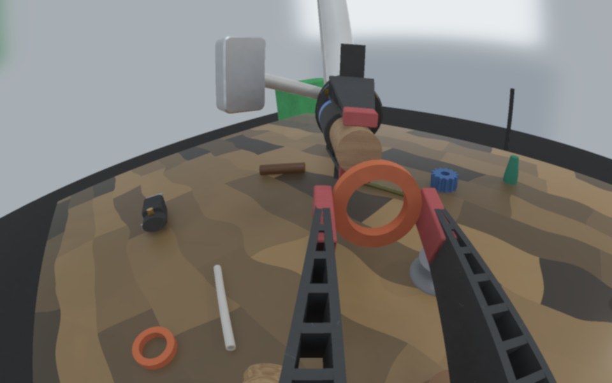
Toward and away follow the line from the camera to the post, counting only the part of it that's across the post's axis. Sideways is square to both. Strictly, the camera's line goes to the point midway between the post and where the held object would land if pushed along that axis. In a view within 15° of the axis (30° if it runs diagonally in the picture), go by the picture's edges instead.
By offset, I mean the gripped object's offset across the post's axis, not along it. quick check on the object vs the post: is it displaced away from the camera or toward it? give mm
away from the camera, 17 mm
